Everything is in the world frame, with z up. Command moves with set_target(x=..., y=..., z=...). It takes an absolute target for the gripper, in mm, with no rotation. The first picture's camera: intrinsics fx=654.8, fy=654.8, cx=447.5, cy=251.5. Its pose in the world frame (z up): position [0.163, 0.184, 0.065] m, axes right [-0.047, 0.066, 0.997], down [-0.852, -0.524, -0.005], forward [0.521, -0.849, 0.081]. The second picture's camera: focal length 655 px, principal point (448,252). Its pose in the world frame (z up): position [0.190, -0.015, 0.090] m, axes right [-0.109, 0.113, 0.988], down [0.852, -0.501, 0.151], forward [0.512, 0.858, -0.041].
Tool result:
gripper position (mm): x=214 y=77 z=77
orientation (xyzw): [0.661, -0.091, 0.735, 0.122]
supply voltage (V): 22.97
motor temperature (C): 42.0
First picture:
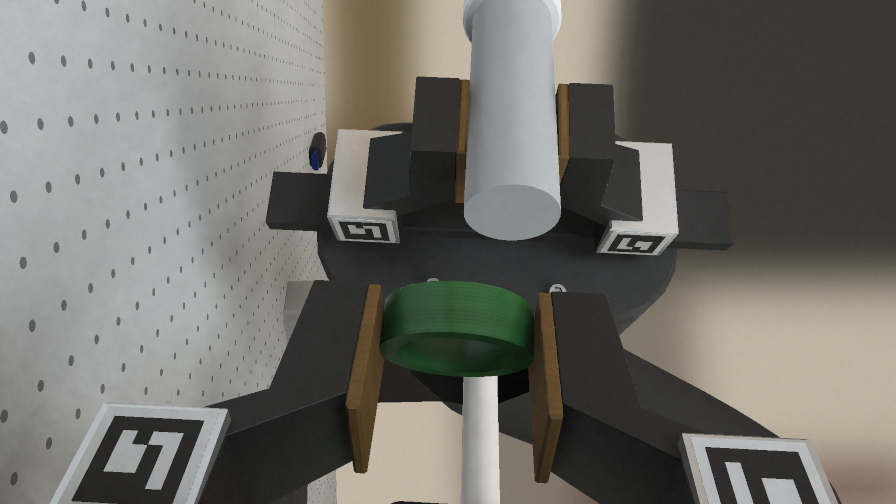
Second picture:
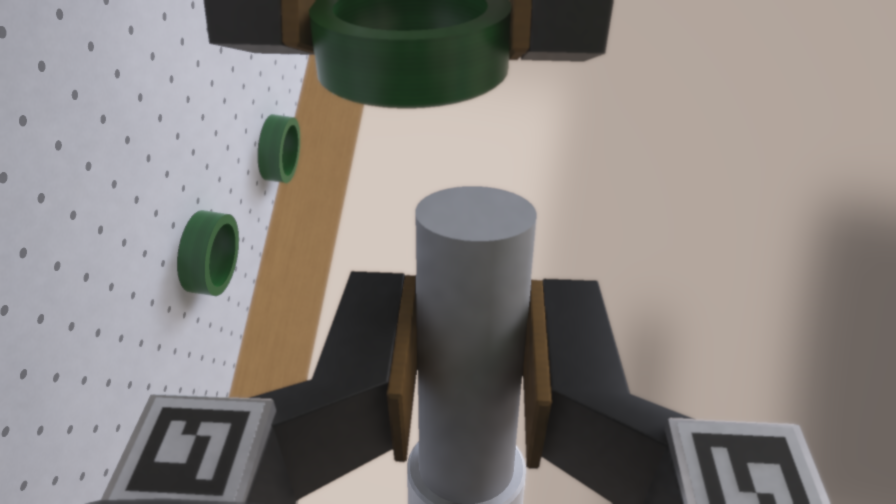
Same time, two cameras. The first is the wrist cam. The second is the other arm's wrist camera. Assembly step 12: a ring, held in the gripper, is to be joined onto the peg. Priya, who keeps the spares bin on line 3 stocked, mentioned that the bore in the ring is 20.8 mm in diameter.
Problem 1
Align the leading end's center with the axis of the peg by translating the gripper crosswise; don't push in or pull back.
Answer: set_target(x=213, y=77, z=87)
